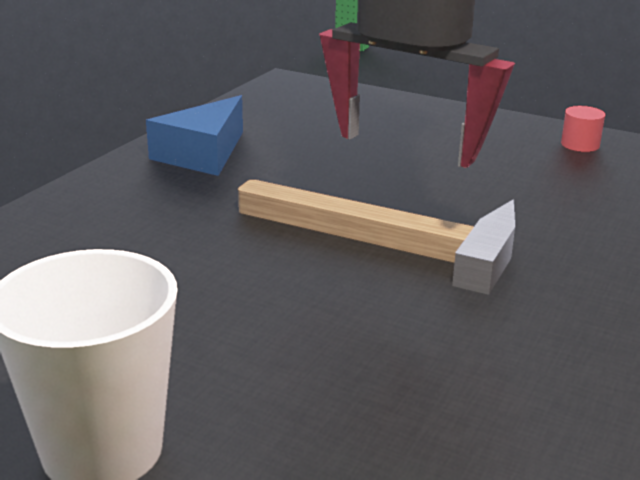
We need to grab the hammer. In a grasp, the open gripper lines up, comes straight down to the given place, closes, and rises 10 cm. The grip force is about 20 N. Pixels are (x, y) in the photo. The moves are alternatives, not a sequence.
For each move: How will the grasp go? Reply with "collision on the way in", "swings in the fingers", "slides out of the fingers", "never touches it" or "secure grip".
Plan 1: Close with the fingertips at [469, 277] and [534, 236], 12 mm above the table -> slides out of the fingers
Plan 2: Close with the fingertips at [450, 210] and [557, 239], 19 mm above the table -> secure grip
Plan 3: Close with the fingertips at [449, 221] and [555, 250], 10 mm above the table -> secure grip
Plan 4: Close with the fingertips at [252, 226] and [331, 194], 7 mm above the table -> swings in the fingers
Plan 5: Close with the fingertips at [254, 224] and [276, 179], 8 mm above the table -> swings in the fingers
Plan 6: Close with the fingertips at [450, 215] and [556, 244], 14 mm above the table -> secure grip
